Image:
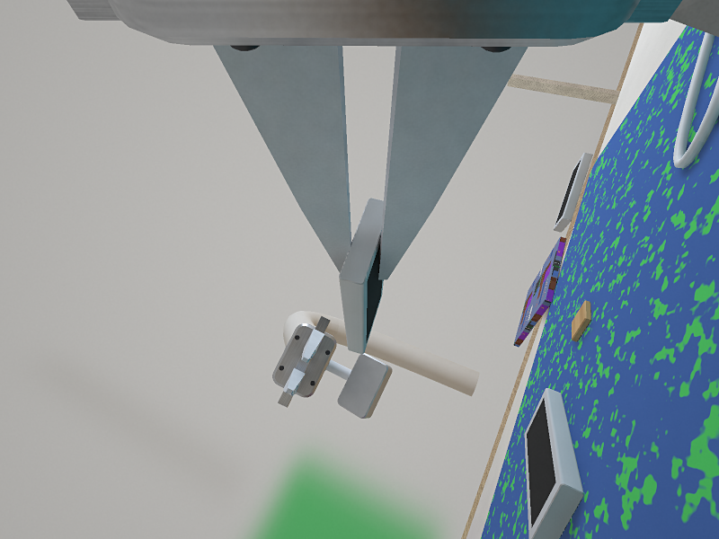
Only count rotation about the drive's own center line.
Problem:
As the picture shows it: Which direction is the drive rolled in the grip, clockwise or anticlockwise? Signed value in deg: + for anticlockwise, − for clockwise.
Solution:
-16
